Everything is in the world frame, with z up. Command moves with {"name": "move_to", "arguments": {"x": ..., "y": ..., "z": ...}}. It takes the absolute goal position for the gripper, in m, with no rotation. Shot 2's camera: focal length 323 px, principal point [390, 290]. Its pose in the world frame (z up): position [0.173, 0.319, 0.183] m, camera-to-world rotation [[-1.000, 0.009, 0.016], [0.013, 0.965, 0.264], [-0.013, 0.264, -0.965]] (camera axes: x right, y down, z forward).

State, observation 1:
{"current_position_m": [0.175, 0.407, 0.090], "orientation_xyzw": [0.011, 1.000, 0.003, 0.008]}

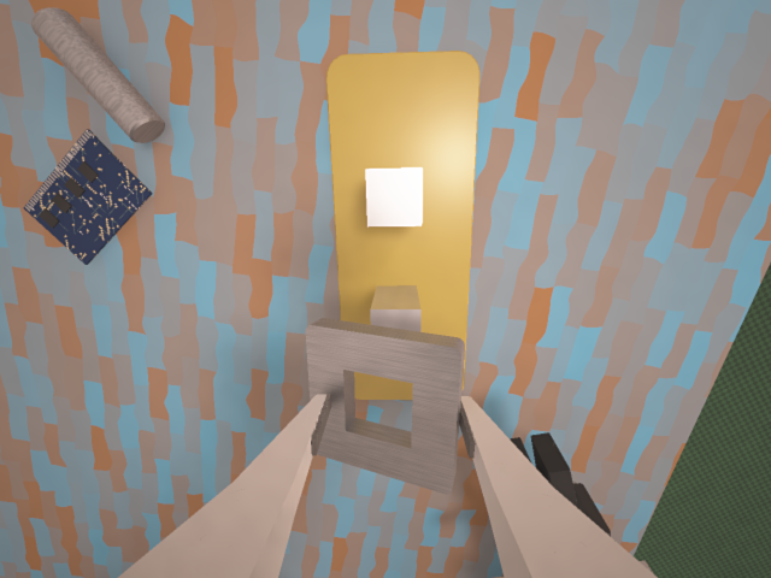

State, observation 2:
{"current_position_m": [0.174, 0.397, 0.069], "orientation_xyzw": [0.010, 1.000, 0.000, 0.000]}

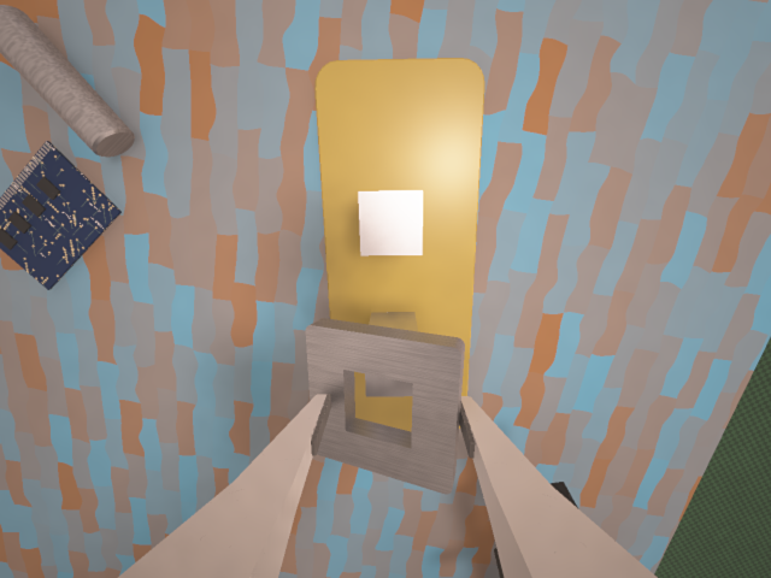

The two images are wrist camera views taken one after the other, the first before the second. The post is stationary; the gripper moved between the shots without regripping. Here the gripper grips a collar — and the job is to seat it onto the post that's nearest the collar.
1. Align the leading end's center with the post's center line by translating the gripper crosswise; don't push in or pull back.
{"name": "move_to", "arguments": {"x": 0.171, "y": 0.396, "z": 0.069}}
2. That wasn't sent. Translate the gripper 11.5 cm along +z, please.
{"name": "move_to", "arguments": {"x": 0.174, "y": 0.397, "z": 0.184}}
